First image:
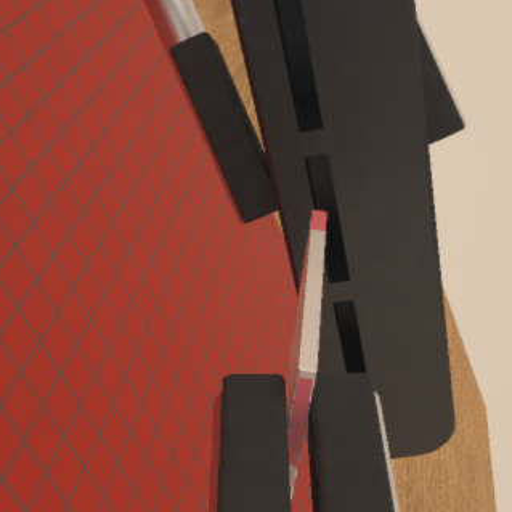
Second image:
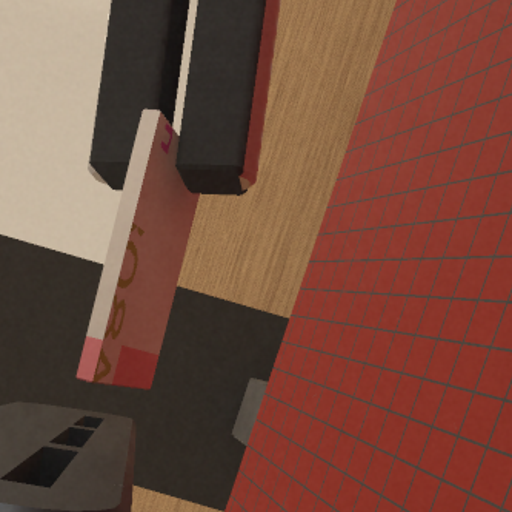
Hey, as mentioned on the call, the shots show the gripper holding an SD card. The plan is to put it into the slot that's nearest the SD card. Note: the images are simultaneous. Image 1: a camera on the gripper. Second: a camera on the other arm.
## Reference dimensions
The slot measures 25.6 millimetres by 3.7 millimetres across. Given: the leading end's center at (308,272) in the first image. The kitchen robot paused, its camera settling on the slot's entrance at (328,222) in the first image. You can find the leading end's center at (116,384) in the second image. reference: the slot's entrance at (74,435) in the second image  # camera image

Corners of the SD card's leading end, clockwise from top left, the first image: (312,209), (326,211), (305,329), (292,327)
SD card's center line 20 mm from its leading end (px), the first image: (300,366)
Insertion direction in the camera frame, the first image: [0.00, -0.54, 0.84]
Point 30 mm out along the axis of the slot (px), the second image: (106,199)
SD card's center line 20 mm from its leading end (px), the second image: (154,234)
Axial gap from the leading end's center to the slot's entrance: 7 mm
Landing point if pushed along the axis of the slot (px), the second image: (109,438)
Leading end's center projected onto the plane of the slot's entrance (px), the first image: (306,244)
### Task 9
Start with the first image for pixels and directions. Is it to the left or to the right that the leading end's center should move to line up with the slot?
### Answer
Right
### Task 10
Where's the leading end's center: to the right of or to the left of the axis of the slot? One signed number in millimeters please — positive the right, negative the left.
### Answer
-4
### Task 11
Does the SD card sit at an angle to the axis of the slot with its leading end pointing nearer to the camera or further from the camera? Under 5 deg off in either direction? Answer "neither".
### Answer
neither
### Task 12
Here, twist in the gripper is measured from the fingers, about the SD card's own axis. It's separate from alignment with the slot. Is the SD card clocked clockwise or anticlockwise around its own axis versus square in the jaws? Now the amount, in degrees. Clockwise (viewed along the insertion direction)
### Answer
6 deg clockwise
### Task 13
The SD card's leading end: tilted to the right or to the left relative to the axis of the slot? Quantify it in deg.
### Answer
6 deg right
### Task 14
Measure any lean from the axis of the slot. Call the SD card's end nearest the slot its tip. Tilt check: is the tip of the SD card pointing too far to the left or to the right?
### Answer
right
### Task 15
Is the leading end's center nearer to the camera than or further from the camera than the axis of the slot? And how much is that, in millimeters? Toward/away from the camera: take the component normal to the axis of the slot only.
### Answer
4 mm further
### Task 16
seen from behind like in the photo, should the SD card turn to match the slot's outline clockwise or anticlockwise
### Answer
anticlockwise
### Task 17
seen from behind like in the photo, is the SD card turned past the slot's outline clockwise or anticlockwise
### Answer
clockwise
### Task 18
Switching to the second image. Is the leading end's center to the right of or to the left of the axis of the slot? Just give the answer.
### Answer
Right
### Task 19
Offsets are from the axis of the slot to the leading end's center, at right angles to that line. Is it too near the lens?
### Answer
No
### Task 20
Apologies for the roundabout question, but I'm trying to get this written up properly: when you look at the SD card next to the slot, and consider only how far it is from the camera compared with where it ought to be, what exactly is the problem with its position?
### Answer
It's too far from the camera
